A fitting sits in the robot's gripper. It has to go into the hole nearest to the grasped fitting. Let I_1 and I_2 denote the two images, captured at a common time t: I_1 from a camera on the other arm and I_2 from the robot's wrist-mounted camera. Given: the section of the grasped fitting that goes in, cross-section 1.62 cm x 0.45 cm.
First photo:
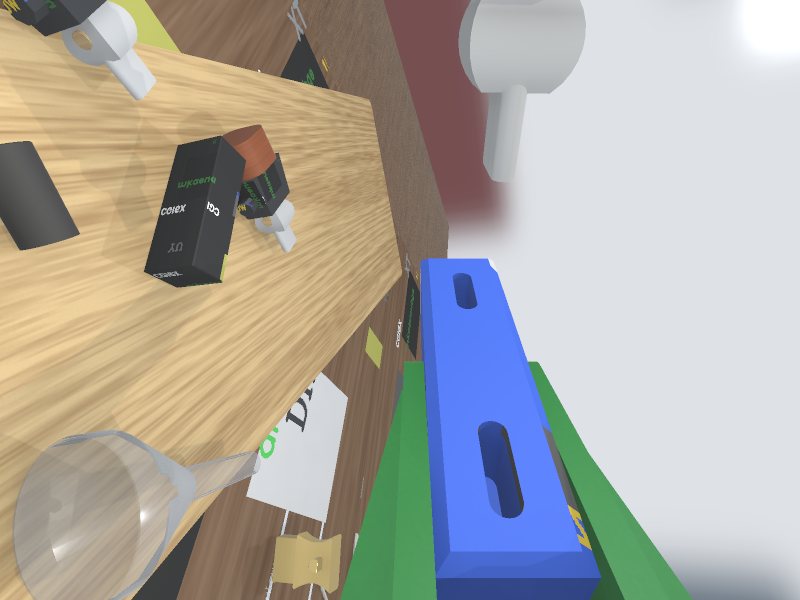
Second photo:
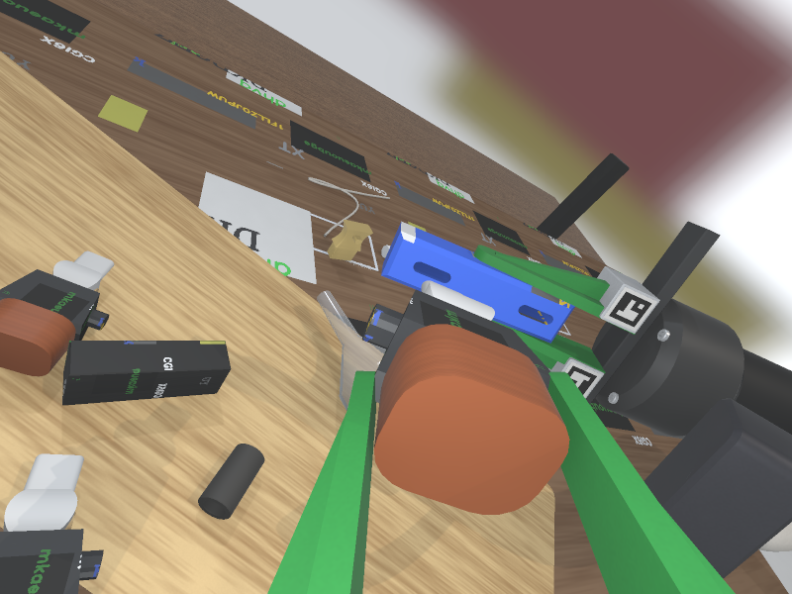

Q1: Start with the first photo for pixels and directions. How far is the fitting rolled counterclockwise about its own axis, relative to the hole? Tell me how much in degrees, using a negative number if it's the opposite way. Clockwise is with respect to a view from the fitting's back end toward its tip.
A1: -0.4
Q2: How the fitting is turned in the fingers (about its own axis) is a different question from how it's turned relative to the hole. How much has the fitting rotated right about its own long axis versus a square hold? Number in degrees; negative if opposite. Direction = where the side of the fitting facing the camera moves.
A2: -23.2
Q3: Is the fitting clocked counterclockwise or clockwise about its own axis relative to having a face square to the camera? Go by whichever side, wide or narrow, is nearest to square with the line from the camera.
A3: Counterclockwise
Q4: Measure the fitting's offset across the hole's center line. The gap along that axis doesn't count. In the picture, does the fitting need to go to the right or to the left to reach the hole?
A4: It needs to go to the left.
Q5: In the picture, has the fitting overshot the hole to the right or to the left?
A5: It has overshot to the right.
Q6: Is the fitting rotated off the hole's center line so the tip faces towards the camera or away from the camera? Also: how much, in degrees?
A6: 1.4° towards
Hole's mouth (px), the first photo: (464, 289)
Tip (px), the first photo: (497, 171)
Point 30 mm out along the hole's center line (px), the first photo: (474, 167)
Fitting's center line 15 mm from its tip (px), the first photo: (507, 90)
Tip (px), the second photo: (443, 292)
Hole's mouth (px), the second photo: (432, 272)
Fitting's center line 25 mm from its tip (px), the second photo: (449, 325)
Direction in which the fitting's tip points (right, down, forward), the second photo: [0.02, -0.39, 0.92]
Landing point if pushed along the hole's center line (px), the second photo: (437, 262)
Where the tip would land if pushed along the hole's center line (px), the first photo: (483, 290)
